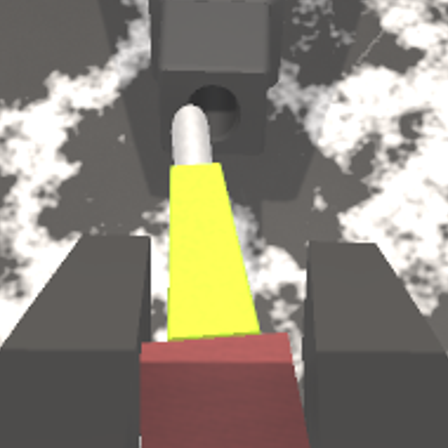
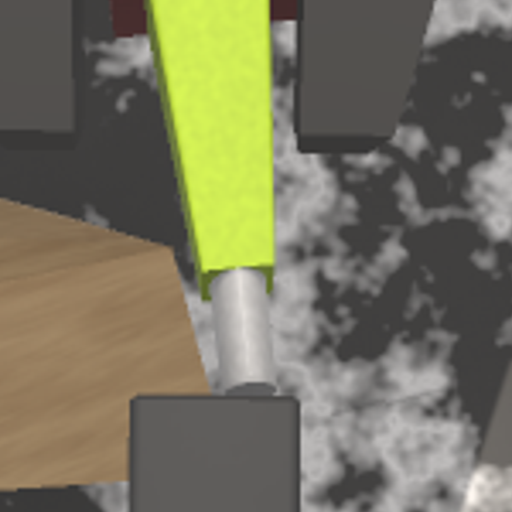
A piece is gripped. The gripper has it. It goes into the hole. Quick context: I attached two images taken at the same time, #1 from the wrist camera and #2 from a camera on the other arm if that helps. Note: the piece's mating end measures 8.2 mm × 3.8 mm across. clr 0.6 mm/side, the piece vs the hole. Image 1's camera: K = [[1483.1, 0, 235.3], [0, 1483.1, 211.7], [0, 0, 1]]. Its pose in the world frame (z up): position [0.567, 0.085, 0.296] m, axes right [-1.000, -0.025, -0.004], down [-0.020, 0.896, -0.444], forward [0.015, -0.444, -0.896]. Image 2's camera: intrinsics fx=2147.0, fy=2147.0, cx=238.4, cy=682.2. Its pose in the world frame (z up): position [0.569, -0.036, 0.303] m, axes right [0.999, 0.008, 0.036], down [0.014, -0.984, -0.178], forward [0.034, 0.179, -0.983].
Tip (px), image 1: (189, 127)
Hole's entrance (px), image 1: (213, 114)
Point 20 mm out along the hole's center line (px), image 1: (206, 284)
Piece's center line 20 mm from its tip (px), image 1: (206, 297)
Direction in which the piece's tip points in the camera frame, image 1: [-0.10, -0.84, 0.54]
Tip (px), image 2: (249, 393)
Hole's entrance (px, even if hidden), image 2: (215, 419)
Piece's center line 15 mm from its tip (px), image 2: (225, 178)
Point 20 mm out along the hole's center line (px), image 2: (218, 132)
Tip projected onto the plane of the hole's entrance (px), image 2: (249, 419)
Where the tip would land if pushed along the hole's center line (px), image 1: (190, 113)
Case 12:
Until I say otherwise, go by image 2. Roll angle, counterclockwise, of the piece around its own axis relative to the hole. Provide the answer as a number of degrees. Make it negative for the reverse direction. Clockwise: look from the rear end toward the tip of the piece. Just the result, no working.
0.0
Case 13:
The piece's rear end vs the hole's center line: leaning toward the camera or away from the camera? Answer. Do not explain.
Toward
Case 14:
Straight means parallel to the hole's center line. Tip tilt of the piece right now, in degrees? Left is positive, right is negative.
-6.8°
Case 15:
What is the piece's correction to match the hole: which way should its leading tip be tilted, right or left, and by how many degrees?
Left, 6.8 degrees
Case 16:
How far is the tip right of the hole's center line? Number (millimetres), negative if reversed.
2
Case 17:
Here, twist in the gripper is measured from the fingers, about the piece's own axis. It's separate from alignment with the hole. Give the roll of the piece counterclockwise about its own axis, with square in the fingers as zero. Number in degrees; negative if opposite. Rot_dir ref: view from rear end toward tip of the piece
0.1
